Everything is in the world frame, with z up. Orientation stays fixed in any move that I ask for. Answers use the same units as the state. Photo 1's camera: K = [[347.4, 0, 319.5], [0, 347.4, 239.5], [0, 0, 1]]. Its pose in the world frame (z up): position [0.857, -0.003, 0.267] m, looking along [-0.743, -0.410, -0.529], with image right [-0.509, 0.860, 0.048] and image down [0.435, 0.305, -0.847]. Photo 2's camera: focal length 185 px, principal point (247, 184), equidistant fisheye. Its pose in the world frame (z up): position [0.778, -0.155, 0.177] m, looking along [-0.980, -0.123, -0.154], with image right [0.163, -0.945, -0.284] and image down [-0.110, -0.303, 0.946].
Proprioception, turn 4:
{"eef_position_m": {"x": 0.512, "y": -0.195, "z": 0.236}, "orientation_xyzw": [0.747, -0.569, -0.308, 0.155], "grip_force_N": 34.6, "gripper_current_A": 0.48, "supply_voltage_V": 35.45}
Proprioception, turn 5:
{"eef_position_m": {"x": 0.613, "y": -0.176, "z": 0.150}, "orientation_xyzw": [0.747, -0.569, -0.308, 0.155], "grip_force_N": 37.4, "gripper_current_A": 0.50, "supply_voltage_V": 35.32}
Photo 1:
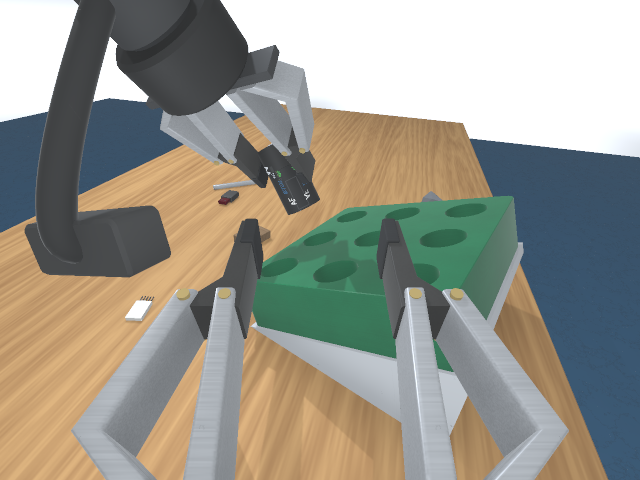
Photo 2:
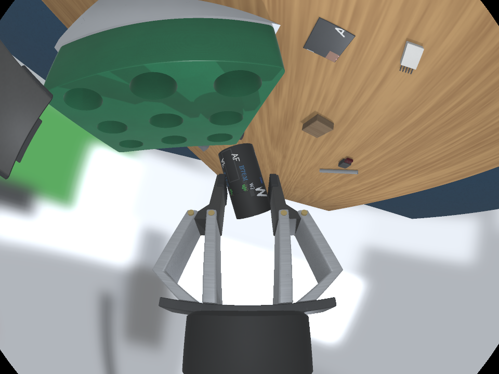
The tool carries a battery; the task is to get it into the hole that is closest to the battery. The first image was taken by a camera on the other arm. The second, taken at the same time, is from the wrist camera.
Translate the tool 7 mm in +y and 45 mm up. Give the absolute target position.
{"x": 0.613, "y": -0.169, "z": 0.195}
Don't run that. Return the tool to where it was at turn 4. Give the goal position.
{"x": 0.512, "y": -0.195, "z": 0.236}
